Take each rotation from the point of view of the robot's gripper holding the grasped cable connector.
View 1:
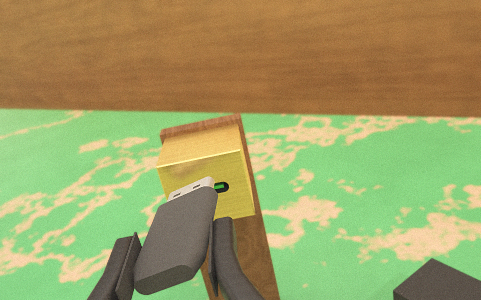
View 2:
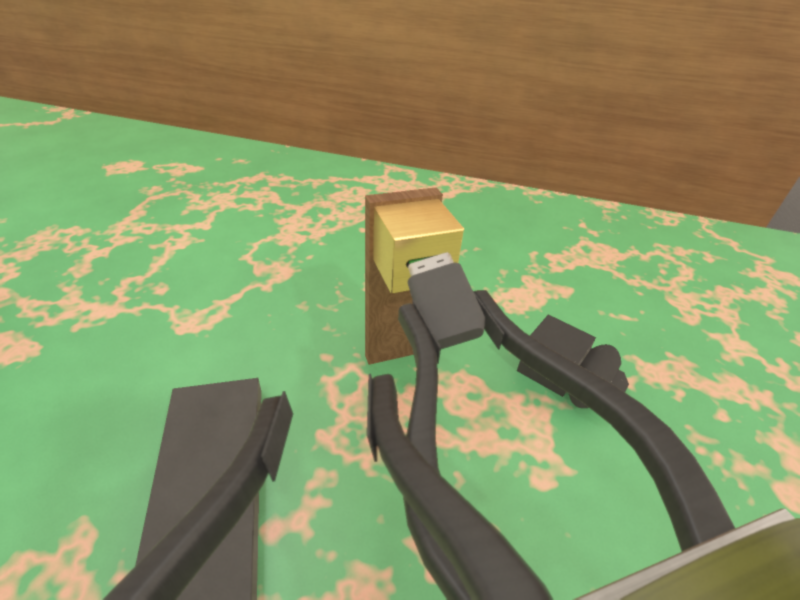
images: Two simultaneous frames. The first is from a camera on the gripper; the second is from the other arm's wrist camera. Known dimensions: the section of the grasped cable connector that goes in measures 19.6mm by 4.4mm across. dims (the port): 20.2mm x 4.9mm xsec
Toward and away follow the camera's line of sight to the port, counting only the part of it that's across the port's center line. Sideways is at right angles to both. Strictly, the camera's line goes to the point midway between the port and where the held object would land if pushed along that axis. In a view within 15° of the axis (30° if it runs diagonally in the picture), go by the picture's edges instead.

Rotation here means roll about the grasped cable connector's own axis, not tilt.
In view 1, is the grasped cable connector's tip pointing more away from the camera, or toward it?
away
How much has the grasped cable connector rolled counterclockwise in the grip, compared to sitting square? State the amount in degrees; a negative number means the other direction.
+18
